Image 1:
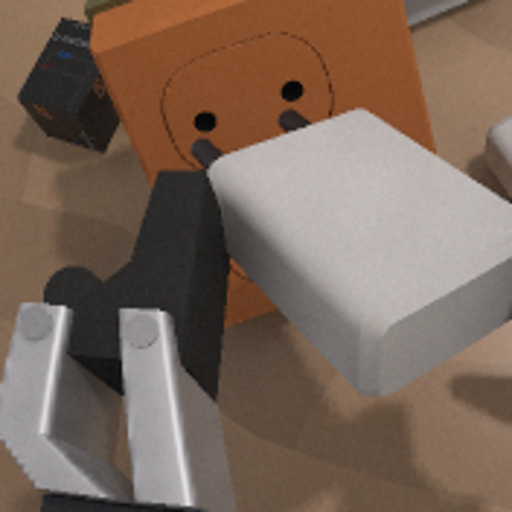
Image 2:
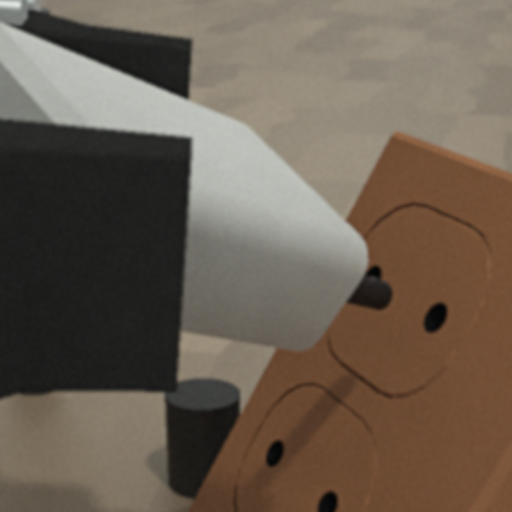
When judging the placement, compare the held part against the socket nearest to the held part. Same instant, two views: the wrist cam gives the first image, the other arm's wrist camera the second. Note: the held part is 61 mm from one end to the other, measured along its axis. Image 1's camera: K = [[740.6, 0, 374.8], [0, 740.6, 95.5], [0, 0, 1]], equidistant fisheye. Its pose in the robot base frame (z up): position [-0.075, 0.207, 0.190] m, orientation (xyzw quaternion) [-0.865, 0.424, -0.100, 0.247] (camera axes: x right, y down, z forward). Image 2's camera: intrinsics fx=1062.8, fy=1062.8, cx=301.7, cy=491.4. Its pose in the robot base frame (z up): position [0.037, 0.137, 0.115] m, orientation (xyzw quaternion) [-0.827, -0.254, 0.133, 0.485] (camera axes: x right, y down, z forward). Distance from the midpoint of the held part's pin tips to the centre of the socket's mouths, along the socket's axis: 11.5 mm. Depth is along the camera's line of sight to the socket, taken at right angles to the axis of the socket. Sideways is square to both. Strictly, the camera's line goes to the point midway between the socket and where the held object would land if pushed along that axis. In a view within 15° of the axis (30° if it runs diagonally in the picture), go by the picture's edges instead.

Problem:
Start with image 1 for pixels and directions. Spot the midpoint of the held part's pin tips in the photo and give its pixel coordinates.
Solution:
[244, 132]
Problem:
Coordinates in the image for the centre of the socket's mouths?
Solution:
[248, 106]
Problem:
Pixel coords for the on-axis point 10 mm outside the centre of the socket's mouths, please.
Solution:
[256, 128]
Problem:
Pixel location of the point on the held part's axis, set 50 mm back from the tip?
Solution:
[414, 274]
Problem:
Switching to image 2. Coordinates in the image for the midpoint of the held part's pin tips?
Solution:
[343, 257]
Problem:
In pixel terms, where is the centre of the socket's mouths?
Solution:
[401, 297]
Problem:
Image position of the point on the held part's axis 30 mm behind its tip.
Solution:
[206, 216]
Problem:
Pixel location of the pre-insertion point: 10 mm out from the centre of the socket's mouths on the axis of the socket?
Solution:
[355, 272]
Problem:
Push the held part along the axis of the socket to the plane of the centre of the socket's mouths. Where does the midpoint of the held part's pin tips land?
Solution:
[397, 286]
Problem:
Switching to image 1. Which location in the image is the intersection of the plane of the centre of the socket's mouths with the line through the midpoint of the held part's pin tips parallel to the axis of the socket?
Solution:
[236, 106]
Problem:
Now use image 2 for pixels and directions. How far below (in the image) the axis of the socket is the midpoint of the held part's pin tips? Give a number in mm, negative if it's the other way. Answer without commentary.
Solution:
-1.1
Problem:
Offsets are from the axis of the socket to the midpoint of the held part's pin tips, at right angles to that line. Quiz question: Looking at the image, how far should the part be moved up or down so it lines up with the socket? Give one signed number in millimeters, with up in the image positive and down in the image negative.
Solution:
-1.1 mm
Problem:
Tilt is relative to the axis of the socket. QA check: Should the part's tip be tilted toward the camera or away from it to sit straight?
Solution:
The tip should be tilted 20° toward the camera.
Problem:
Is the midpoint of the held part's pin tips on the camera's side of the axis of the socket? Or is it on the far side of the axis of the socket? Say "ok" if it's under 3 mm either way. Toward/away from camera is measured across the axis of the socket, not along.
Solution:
ok
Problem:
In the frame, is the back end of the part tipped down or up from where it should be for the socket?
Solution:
down
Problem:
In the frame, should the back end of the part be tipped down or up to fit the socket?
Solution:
up
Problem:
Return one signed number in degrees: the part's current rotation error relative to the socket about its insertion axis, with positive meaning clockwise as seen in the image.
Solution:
14
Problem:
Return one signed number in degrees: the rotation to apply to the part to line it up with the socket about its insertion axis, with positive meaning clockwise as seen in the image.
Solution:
-14
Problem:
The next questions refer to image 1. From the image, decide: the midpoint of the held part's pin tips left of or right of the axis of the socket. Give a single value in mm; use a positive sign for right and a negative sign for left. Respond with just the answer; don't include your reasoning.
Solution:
-2.4
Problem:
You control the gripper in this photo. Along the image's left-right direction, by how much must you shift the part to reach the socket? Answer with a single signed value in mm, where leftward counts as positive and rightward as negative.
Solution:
-2.4 mm
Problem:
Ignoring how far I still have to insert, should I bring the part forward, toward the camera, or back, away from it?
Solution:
I should bring it back.
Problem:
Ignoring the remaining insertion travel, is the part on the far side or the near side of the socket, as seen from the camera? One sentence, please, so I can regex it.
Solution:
It is on the near side.
